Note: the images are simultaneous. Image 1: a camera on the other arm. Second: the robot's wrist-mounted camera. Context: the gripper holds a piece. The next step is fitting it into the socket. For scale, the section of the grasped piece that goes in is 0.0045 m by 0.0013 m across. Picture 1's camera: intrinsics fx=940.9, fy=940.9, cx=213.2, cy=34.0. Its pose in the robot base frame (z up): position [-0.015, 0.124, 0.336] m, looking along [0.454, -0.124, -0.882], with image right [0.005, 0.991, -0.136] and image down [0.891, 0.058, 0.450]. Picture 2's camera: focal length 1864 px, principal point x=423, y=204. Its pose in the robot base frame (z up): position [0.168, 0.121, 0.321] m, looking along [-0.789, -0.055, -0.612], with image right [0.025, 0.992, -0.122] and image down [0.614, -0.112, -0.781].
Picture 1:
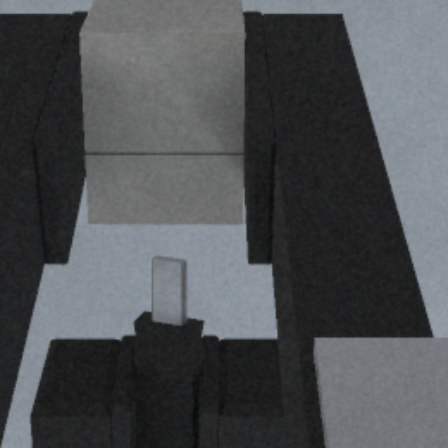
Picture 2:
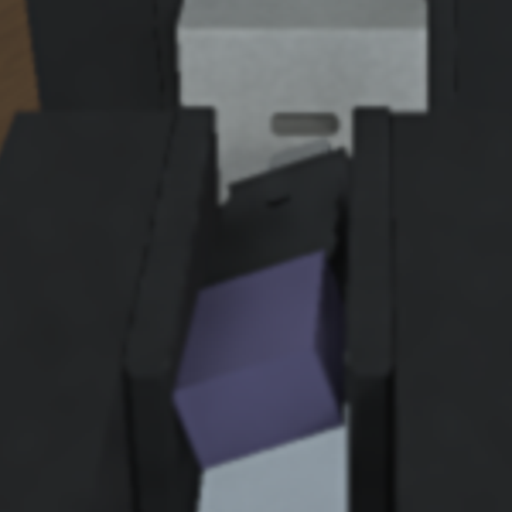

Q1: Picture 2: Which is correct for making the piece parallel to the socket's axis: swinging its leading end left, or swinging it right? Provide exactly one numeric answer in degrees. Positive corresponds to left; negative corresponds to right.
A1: 1

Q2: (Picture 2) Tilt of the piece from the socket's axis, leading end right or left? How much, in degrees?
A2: right, 1 deg

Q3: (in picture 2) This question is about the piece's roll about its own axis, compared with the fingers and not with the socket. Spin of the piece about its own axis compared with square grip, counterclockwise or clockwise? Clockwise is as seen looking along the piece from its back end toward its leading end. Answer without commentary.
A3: counterclockwise

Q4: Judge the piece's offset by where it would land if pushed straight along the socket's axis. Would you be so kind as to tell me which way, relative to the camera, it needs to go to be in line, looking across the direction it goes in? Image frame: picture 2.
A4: Away from the camera

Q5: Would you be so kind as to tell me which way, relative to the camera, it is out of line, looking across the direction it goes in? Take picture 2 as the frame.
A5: Toward the camera

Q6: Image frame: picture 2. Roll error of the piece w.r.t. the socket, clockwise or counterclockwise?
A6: counterclockwise

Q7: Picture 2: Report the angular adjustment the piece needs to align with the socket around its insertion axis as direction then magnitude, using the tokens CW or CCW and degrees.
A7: CW 19

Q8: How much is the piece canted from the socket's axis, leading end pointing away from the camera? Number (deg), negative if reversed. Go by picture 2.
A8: 10

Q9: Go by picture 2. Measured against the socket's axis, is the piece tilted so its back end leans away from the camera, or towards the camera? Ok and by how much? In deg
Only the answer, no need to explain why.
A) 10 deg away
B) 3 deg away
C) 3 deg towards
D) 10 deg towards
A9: D
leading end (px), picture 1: x=169, y=259
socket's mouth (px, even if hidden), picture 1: x=168, y=196
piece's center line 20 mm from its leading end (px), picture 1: x=168, y=410
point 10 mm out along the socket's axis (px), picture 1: x=169, y=267
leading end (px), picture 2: x=300, y=154
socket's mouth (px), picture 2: x=304, y=124
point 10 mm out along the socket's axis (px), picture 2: x=299, y=188
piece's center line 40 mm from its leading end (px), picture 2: x=261, y=385
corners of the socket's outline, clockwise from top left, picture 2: x=269, y=112, x=339, y=112, x=339, y=136, x=270, y=136
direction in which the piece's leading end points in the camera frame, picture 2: [-0.01, -0.31, 0.95]
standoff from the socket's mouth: 7.9 mm
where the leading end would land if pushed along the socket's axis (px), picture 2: x=304, y=105
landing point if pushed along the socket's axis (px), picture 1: x=168, y=202
